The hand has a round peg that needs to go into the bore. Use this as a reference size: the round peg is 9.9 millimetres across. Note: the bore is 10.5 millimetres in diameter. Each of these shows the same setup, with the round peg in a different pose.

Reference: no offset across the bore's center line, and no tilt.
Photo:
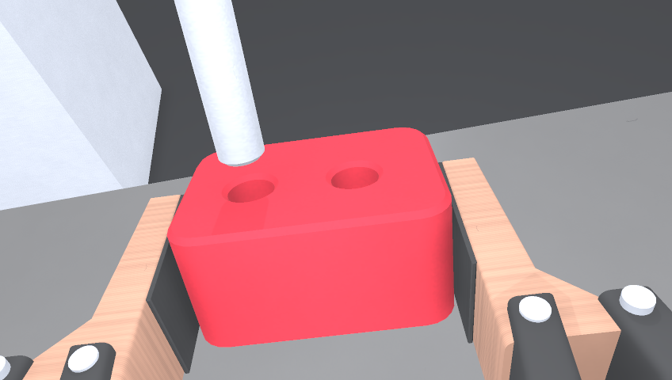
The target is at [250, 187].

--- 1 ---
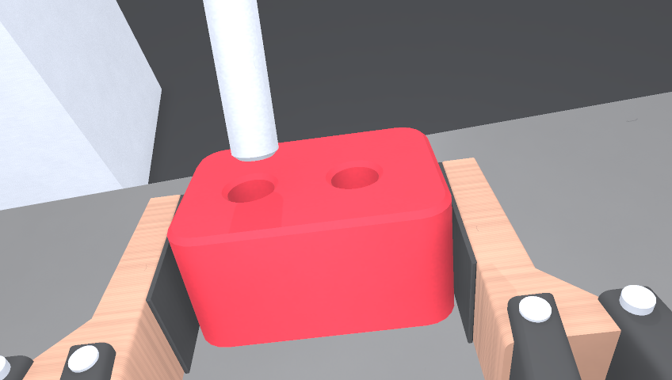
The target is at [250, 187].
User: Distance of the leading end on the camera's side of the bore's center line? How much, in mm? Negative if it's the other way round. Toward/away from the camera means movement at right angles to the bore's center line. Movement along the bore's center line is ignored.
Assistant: 1.1
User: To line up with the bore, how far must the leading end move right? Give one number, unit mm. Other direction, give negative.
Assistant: -2.8
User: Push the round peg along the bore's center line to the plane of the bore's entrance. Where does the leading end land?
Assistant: [263, 186]

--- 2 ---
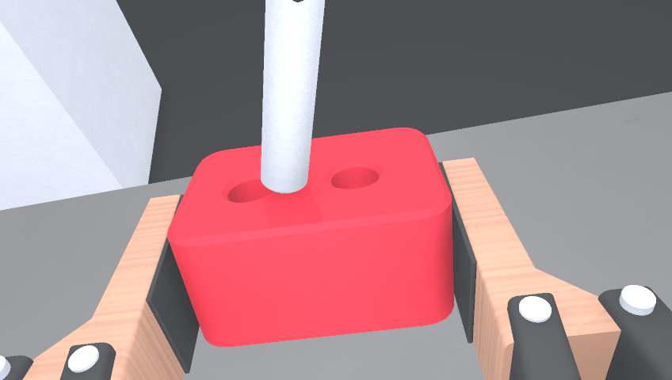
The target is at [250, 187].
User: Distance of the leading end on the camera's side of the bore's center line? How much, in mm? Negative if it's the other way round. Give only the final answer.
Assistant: 3.6
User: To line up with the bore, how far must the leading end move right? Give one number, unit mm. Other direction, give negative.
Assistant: -7.3
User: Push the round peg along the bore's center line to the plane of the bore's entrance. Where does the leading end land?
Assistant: [284, 187]

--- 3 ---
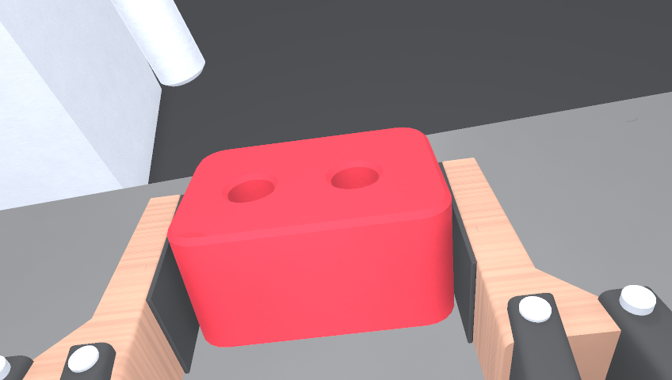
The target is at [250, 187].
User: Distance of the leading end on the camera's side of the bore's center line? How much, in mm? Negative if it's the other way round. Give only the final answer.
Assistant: -6.8
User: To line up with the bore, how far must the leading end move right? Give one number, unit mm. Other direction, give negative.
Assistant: 7.0
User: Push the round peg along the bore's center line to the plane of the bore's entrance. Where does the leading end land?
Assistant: [215, 181]

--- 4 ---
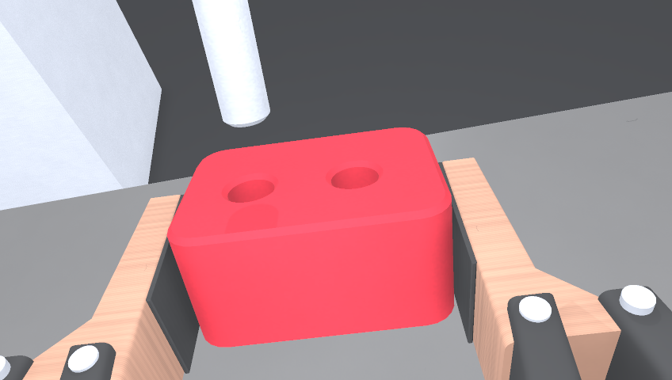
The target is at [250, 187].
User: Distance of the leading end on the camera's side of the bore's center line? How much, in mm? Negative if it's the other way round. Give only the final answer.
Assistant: -1.3
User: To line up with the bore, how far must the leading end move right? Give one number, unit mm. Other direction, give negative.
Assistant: -2.9
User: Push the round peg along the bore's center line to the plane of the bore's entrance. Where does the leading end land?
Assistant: [262, 181]
